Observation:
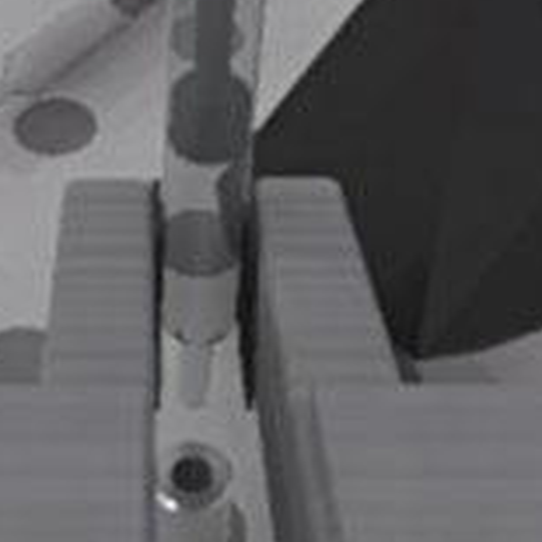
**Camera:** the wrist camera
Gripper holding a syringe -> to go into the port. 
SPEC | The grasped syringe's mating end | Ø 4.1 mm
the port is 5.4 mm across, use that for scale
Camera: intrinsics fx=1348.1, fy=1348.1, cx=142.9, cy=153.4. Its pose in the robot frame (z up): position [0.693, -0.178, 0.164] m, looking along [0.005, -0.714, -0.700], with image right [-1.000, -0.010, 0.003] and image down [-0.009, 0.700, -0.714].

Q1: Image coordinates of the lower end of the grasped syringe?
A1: [193, 399]

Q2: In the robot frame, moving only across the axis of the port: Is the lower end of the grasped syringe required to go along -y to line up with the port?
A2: No

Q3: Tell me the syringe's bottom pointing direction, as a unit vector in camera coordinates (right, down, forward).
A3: [-0.01, 0.71, 0.70]

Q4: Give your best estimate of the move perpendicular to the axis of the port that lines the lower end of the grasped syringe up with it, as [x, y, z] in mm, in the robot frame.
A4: [0.3, 9.6, 0.0]

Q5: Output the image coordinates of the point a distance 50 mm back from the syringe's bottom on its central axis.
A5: [210, 108]

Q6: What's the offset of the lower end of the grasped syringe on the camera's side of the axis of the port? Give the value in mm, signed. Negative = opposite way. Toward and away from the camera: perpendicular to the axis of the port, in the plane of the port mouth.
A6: -10

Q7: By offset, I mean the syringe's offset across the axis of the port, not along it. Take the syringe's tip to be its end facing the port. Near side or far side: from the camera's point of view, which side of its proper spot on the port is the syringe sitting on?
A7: Far side

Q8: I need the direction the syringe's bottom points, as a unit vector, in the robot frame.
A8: [0.00, 0.00, -1.00]

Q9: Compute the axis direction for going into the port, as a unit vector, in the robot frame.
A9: [0.00, 0.00, -1.00]

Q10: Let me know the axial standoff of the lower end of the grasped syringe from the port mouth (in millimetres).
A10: 2 mm

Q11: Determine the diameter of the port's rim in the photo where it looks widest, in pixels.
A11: 44 px

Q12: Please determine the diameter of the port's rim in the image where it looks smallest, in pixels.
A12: 38 px

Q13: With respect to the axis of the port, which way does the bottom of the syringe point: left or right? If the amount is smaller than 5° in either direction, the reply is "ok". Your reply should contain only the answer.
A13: ok

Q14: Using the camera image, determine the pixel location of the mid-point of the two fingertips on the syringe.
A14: [199, 262]

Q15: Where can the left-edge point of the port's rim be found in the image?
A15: [169, 473]

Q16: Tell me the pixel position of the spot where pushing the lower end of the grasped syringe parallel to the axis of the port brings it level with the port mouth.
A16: [193, 409]
